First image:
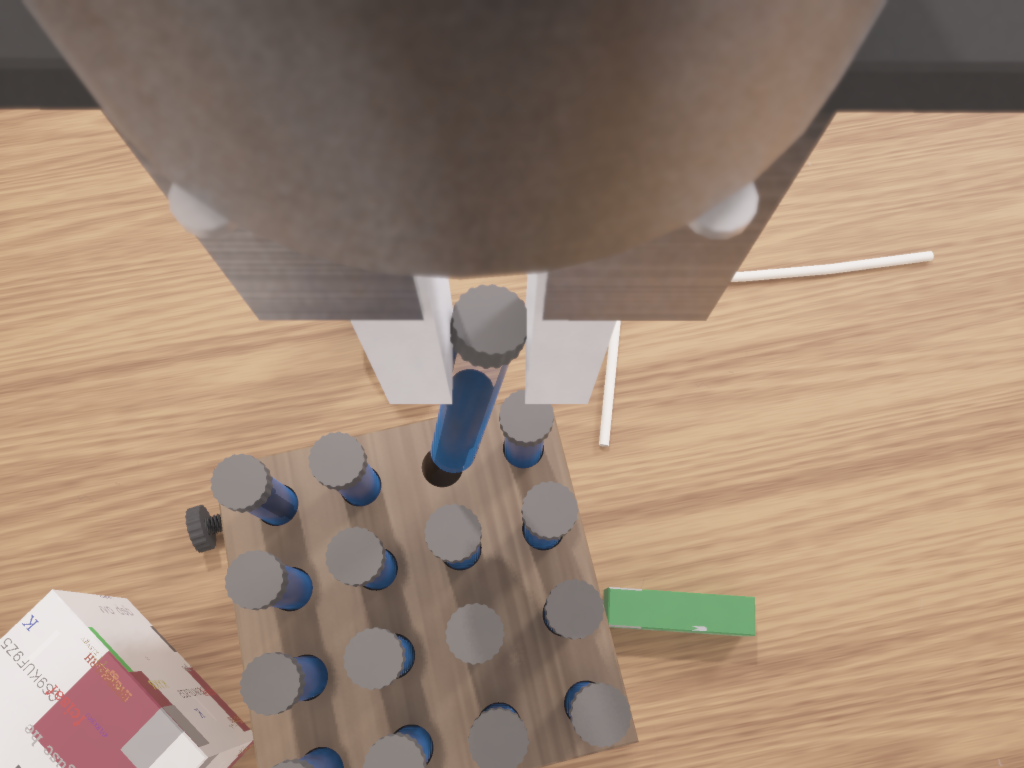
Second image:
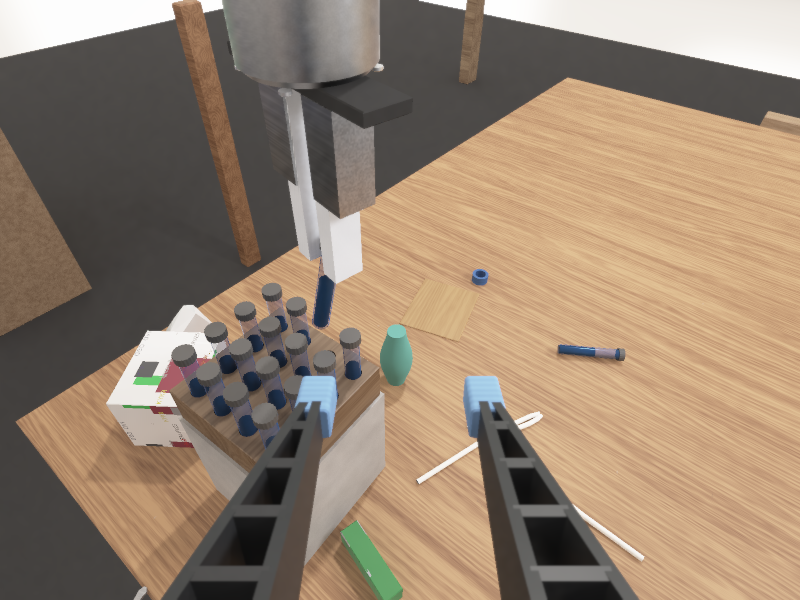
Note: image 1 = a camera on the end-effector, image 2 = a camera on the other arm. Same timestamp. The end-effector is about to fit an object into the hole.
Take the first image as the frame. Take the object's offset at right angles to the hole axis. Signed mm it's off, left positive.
-5 mm
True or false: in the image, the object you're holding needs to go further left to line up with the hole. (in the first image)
True
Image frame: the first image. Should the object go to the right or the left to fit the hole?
It should go to the left.
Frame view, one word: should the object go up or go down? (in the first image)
up
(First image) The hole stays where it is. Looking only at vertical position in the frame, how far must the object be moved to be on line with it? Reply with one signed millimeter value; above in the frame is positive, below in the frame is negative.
+4 mm
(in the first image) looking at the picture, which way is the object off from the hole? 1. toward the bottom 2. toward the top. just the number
1
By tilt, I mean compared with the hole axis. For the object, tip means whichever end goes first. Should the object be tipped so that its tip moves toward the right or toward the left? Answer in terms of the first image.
Its tip should move toward the right.
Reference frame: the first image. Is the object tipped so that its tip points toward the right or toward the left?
Its tip points toward the left.
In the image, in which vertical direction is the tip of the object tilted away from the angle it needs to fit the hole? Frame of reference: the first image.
Down
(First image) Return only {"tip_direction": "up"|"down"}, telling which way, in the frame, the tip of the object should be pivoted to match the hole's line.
{"tip_direction": "up"}
